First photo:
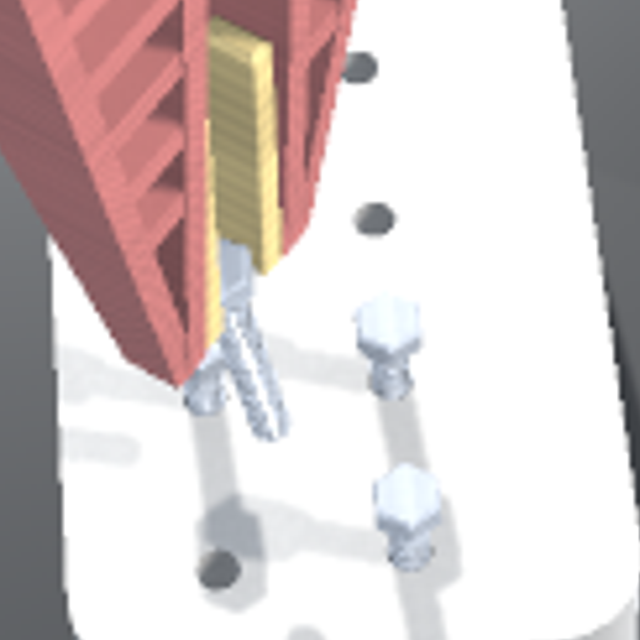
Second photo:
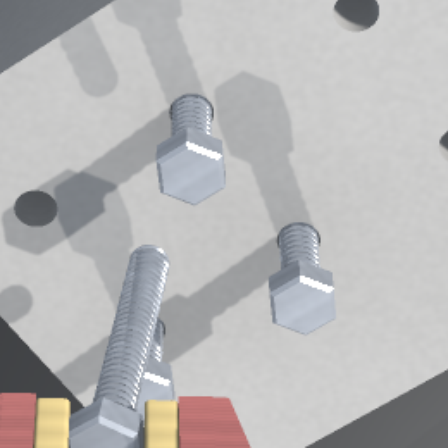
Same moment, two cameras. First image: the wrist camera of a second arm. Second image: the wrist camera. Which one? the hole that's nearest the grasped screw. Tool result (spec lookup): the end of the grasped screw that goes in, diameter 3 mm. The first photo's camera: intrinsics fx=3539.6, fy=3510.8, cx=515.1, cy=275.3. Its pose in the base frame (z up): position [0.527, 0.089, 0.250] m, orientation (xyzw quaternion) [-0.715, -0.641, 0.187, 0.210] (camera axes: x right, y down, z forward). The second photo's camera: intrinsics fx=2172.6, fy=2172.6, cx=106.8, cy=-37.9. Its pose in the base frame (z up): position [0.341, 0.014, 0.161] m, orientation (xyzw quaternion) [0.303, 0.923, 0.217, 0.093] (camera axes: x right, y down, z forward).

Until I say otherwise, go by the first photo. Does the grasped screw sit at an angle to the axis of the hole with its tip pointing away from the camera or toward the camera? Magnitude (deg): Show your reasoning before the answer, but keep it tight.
Tip at [271, 424]
20 mm back along its center line: [222, 291]
If it were straight, that would be at [254, 275]
The difference has a component of 10.6 px toward the camera
At about 12.44 px/mm, that's 10.6 / 12.44 = 0.9 mm
Its rear end leans asin(0.9 / 20) = 3° that way, so its tip points away from the camera
So: 3° away
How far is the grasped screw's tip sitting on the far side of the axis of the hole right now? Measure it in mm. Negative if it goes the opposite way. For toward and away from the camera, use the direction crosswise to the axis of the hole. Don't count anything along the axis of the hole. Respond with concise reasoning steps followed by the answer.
The first photo: tip at [271, 424], hole at [217, 570]
The second photo: tip at [150, 260], hole at [35, 208]
Let g be the gap along the axis, d the offset away from the first photo's camera, and s the offset to the right in the first photo
s ≈ 5.2 mm
In the first photo it looks 9.8 mm out along the axis: 0.47 g + 0.88 d - 0.02 s = 9.8
In the second photo it looks 2.7 mm out along the axis: 0.56 g - 0.6 d + 0.57 s = 2.7
Solving: g = 7.4 mm, d = 7.3 mm
So: 7.3
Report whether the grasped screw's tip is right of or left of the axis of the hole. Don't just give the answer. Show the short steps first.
Tip at [271, 424], hole at [217, 570]
Gap along the axis ≈ 7.4 mm
Pushed straight in, it lands at [277, 474]
Its miss has a component of 71.2 px right
Scale that way ≈ 13.74 px/mm
Offset = 71.2 / 13.74 = 5.2 mm
So: Right
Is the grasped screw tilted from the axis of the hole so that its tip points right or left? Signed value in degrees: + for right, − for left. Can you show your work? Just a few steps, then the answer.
Tip at [271, 424]
20 mm back along its center line: [222, 291]
If it were straight, that would be at [254, 275]
The difference has a component of 34.0 px left
At about 14.96 px/mm, that's 34.0 / 14.96 = 2.3 mm
Its rear end leans asin(2.3 / 20) = 7° that way, so its tip points right
So: 7
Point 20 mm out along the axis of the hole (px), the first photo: [197, 432]
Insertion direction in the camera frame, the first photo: [0.00, 0.54, 0.84]
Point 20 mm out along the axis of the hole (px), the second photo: [15, 372]
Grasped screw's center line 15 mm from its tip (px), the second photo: [121, 377]
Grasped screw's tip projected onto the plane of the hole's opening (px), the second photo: [152, 204]
